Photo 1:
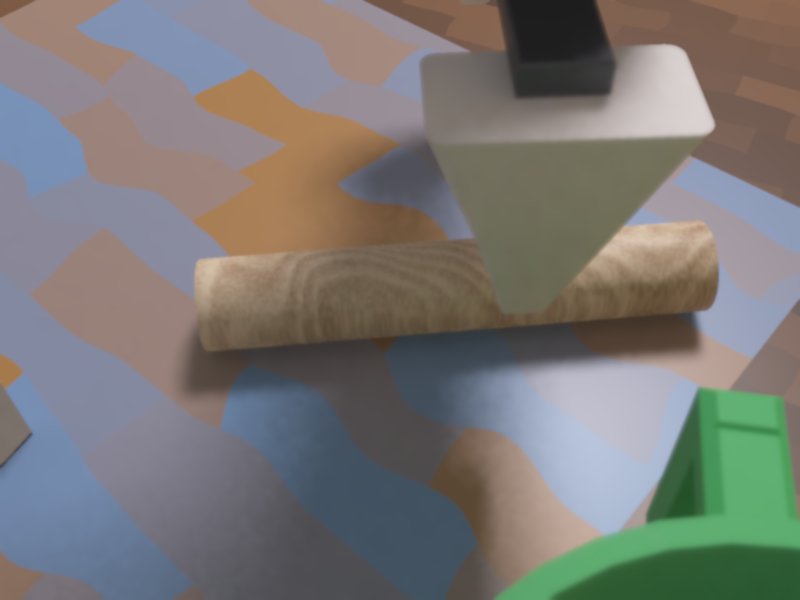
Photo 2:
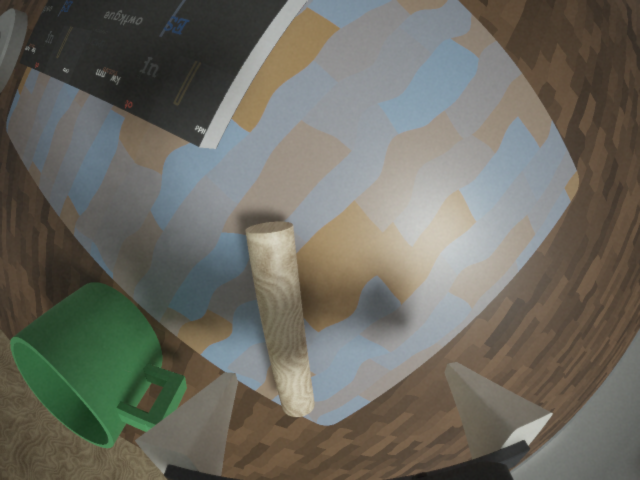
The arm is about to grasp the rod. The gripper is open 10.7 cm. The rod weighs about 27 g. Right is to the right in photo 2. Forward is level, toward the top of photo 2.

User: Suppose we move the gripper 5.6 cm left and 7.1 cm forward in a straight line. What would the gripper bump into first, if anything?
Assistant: Nothing
